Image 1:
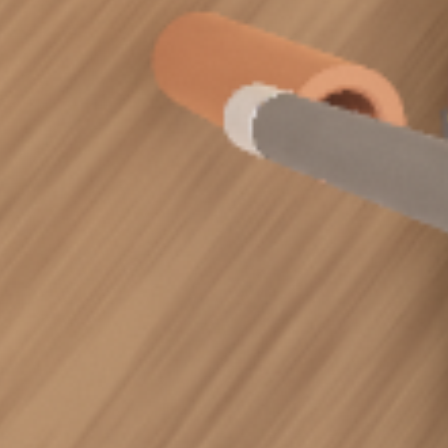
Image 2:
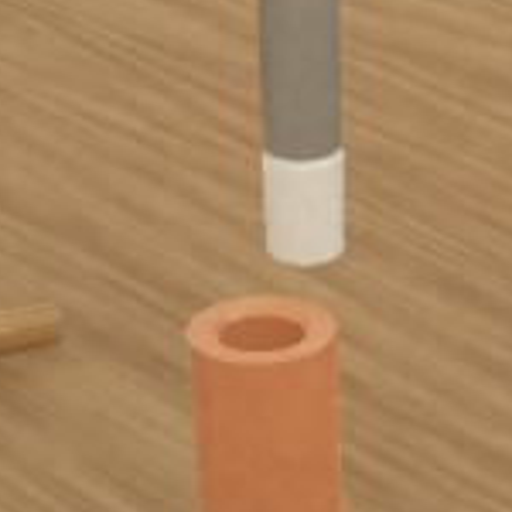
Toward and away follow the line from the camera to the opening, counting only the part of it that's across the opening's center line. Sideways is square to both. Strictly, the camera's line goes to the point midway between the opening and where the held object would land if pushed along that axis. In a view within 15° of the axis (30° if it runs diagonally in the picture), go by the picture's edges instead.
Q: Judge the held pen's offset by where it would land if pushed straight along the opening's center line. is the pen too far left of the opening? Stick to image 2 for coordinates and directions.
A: no

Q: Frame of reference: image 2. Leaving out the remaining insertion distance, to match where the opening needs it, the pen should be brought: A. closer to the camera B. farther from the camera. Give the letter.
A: A

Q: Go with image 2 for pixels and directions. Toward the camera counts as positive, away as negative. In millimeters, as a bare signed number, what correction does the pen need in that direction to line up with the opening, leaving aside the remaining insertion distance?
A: 12

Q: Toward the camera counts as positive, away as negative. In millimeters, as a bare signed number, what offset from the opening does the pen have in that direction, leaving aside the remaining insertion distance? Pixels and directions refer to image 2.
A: -12

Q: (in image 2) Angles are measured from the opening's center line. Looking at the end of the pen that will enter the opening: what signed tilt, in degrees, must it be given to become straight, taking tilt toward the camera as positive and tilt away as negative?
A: 2°
